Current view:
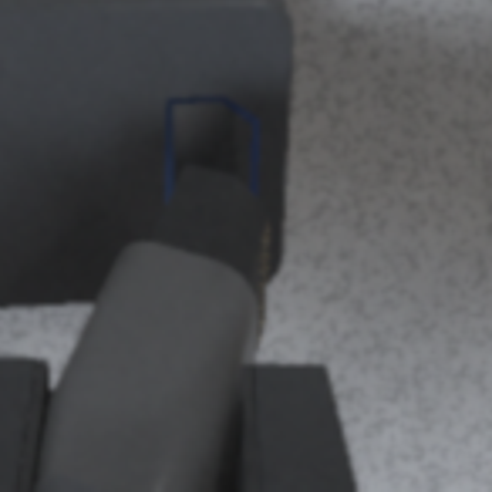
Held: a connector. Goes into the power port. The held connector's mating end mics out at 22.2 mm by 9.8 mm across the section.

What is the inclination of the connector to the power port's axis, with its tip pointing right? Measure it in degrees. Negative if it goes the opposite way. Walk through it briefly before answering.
Tip at (226,255)
20 mm back along its center line: (166,422)
If it were straight, that would be at (253,436)
The difference has a component of 84.3 px left
At about 10.78 px/mm, that's 84.3 / 10.78 = 7.8 mm
Its tail end leans asin(7.8 / 20) = 23° that way, so its tip points right
So: +23
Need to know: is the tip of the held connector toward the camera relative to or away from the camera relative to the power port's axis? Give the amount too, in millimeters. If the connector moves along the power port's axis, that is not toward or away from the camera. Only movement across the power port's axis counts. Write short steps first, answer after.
Tip at (226,255), power port at (211,176)
Gap along the axis ≈ 15.3 mm
Pushed straight in, it lands at (210,156)
Its miss has a component of 19.9 px toward the camera
Scale that way ≈ 6.42 px/mm
Offset = 19.9 / 6.42 = 3.1 mm
So: Toward, 3.1 mm
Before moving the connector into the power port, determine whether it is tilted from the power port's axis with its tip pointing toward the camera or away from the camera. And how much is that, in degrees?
Away, 4 deg
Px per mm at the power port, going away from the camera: 6.4
